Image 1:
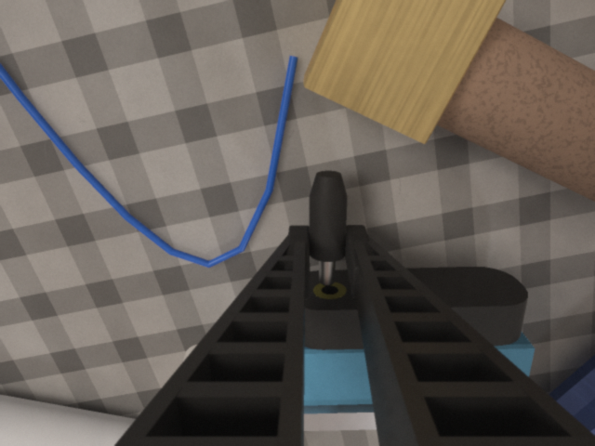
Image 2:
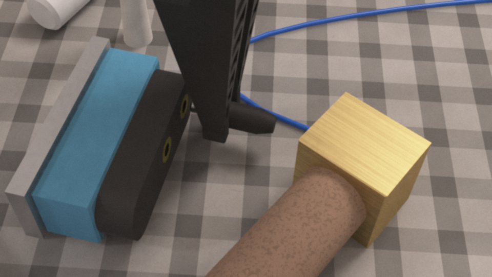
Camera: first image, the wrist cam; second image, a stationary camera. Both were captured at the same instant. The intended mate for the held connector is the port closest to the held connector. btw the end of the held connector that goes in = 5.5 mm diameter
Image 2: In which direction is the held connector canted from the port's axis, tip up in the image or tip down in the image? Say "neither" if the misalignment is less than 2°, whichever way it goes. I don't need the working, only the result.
neither

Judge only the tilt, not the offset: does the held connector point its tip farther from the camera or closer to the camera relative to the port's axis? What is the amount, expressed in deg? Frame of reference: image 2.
farther, 1°

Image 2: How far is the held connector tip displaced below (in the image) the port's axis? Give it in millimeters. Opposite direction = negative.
-0.9
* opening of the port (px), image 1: [329, 290]
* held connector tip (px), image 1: [326, 283]
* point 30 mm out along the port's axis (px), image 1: [329, 207]
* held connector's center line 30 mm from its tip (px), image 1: [328, 198]
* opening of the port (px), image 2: [184, 106]
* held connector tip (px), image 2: [191, 105]
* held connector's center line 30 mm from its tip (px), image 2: [256, 120]
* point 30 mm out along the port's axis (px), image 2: [250, 120]
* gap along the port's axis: 2.9 mm
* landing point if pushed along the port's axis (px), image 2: [184, 104]
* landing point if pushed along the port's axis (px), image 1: [326, 290]

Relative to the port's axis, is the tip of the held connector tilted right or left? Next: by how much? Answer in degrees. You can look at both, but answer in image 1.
left, 1°
